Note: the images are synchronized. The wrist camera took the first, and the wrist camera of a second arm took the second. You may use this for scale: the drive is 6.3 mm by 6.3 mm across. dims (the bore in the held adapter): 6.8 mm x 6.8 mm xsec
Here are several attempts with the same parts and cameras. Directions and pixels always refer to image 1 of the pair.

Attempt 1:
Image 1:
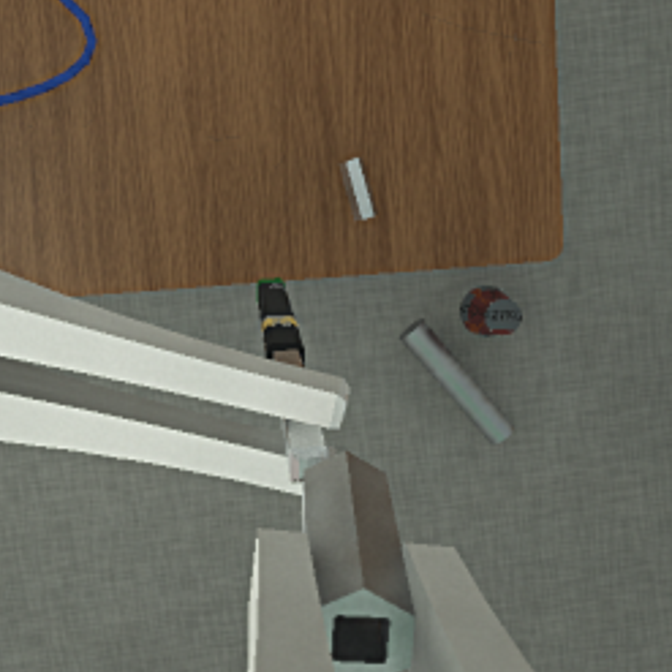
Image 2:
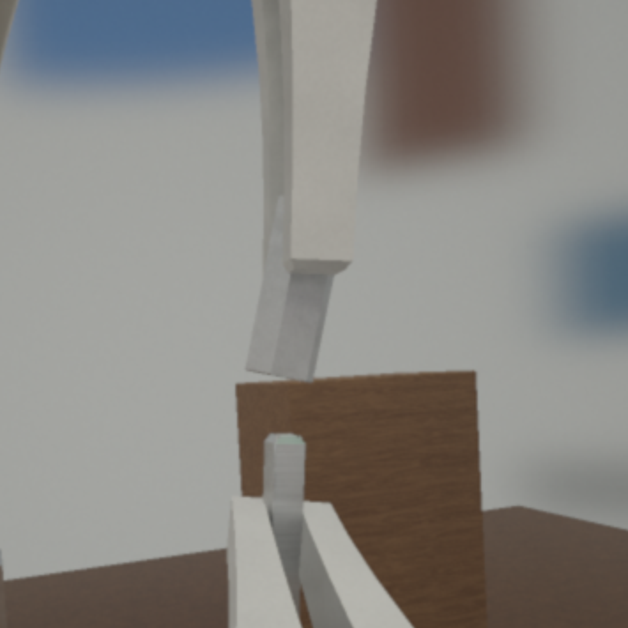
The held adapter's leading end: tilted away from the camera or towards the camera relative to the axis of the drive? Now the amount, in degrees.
Towards, 8°
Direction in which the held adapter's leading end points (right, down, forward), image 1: [0.07, -0.34, 0.94]

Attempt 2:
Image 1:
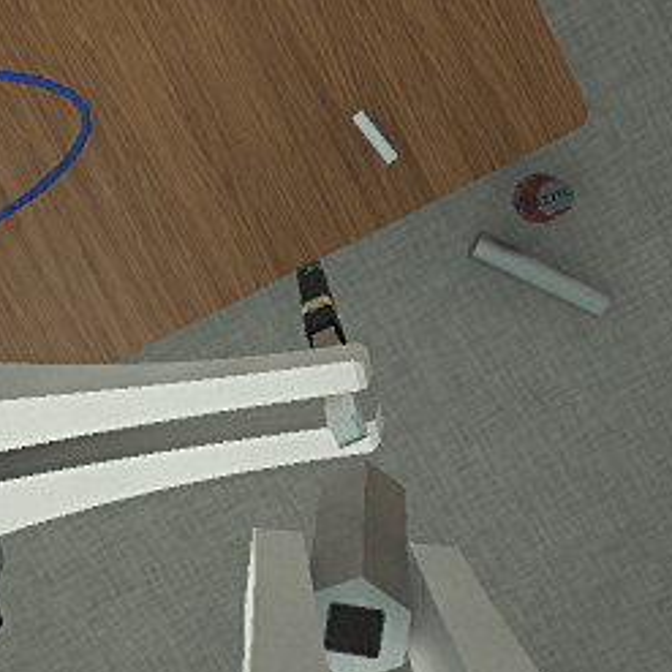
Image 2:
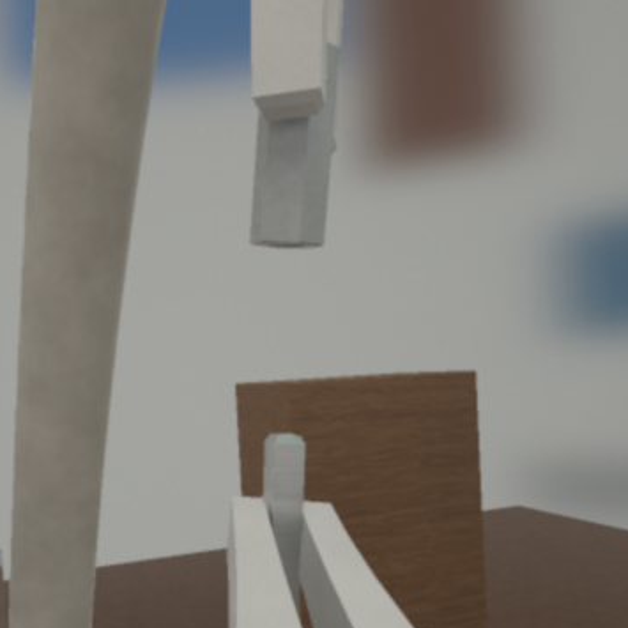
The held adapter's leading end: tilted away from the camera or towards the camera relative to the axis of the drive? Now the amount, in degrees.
Towards, 2°
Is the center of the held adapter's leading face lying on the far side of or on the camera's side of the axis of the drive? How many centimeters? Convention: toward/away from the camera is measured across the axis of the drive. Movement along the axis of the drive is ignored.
Camera's side, 0.1 cm
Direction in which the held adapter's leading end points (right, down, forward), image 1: [0.17, -0.26, 0.95]

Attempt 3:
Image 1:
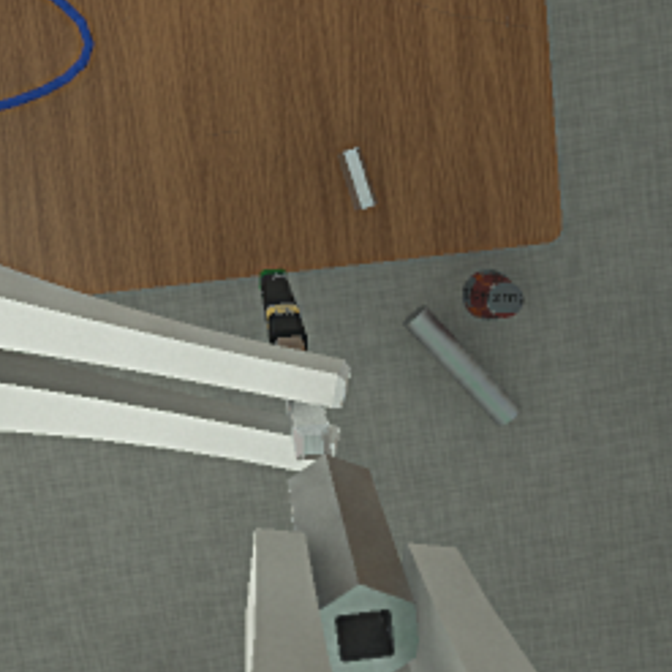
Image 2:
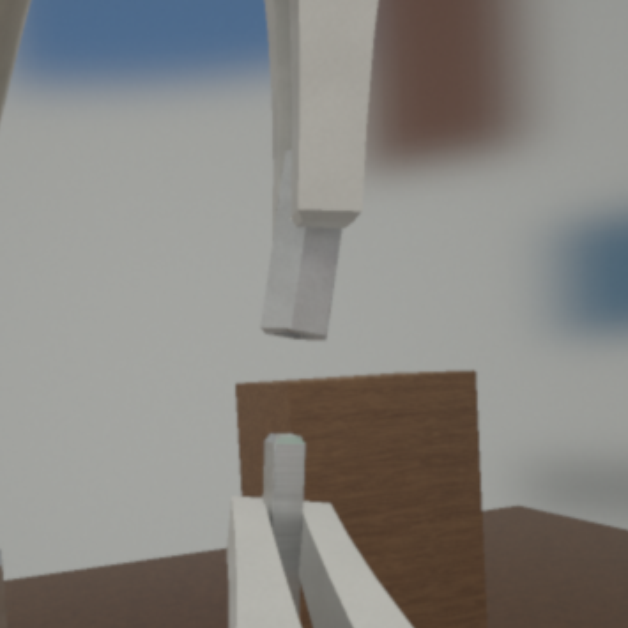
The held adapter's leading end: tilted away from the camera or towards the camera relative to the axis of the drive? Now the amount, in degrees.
Towards, 7°
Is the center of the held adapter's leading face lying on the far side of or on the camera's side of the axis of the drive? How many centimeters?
Far side, 0.2 cm
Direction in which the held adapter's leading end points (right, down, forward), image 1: [0.00, -0.31, 0.95]

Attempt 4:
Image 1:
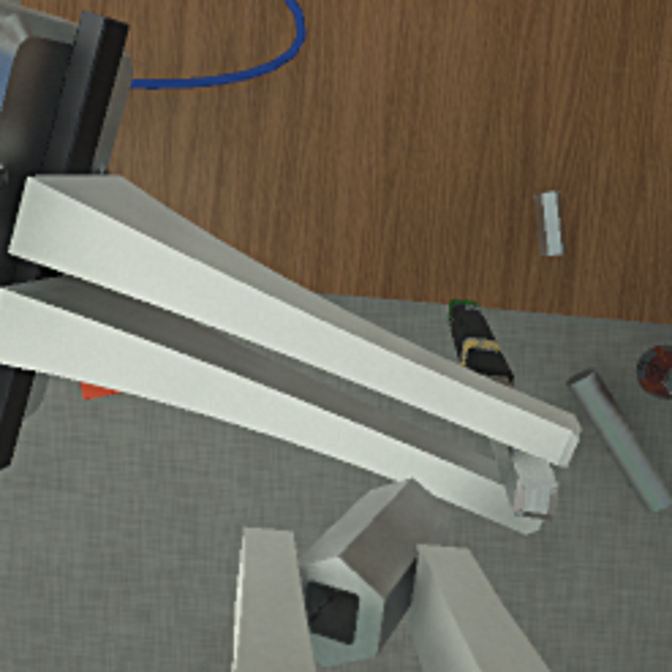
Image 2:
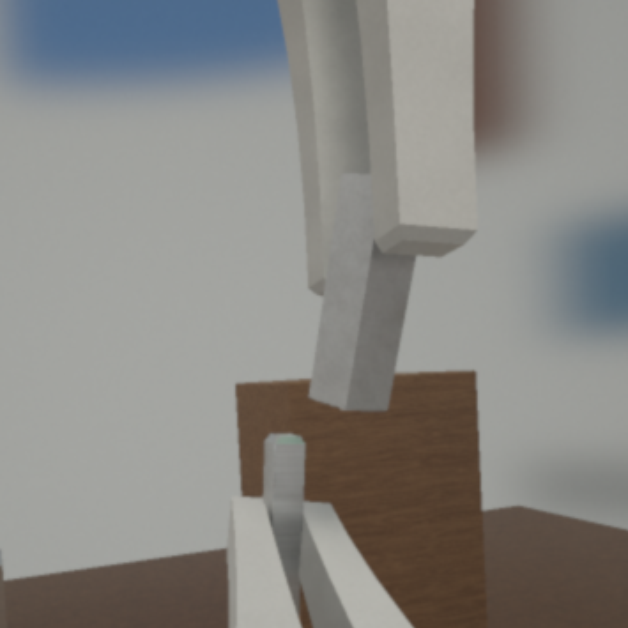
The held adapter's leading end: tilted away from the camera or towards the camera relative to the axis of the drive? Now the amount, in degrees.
Away, 5°
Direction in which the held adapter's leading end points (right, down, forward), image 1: [0.44, -0.13, 0.89]

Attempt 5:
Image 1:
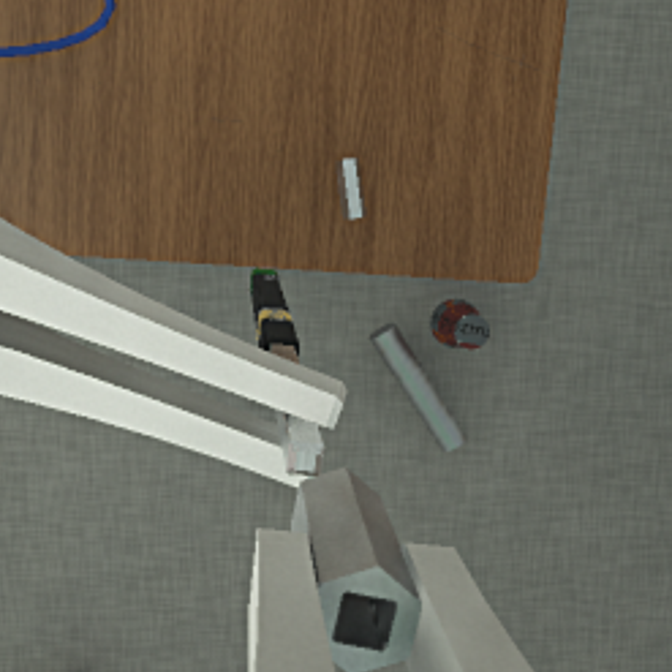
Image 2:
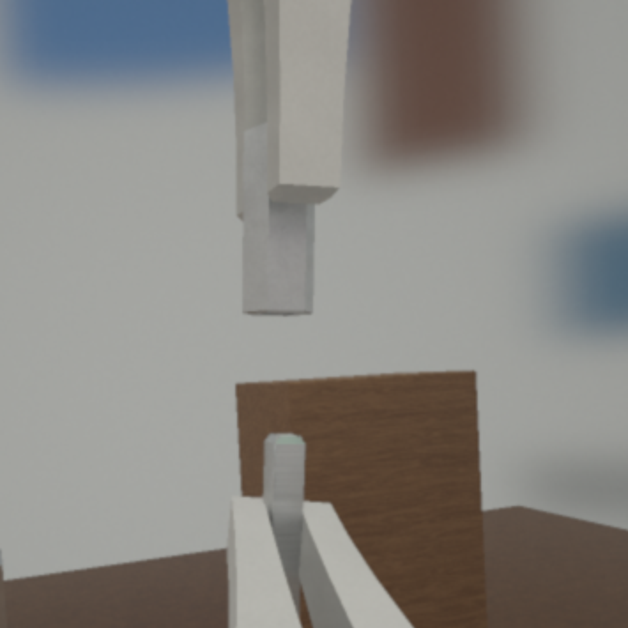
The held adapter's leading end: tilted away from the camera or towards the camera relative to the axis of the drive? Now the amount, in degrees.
Away, 2°
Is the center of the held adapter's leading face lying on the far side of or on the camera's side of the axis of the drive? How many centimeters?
0.0 cm
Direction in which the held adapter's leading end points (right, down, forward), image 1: [0.03, -0.19, 0.98]

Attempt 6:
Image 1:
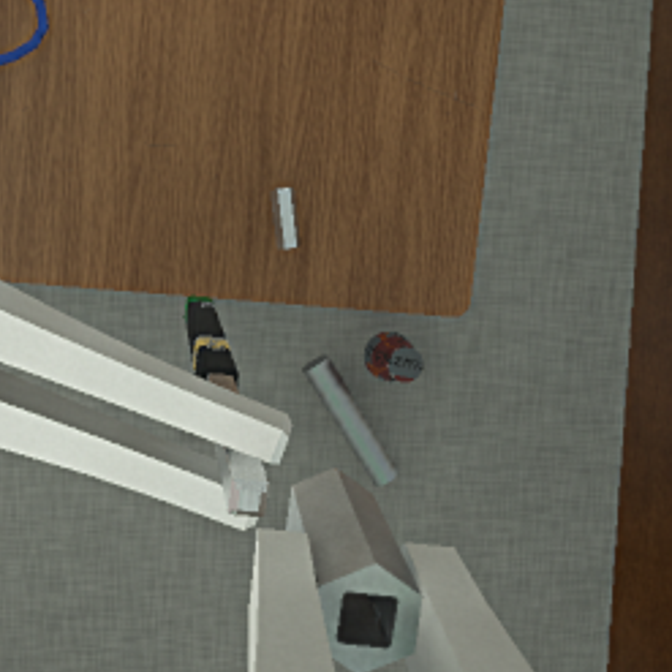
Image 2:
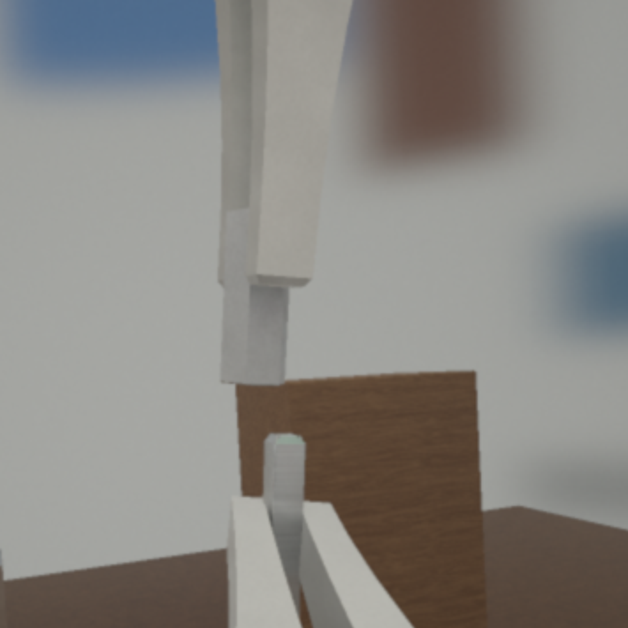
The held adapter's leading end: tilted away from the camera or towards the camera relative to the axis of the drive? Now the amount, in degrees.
Away, 1°
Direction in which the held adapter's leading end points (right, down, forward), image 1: [-0.01, -0.18, 0.98]
